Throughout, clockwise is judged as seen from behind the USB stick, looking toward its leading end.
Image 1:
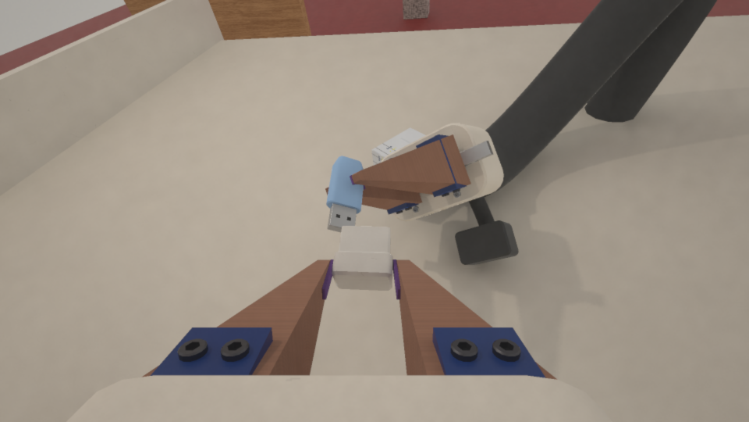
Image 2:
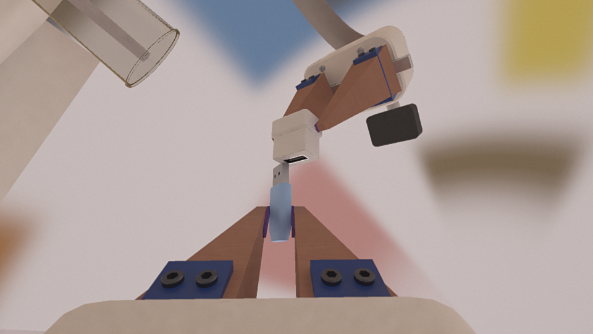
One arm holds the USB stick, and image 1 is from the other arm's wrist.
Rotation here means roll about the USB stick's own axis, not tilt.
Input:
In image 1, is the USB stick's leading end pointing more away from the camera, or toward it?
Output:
toward
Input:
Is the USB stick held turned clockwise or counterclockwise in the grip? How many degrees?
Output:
clockwise, 27 deg
